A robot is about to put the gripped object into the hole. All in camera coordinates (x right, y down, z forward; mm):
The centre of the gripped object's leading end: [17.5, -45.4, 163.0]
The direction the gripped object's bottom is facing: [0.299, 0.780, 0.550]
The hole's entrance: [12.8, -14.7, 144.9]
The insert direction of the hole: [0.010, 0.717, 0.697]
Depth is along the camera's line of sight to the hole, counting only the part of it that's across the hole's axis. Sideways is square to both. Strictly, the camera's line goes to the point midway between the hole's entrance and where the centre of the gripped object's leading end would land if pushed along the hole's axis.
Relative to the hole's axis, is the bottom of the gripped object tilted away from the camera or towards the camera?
towards
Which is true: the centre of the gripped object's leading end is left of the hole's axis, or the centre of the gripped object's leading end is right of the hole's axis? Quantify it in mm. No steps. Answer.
right, 1.1 mm
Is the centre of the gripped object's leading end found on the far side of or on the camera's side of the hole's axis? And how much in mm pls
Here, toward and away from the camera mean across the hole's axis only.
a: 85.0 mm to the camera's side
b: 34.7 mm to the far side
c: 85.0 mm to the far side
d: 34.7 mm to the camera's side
b
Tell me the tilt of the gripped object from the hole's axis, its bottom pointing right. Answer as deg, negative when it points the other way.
18
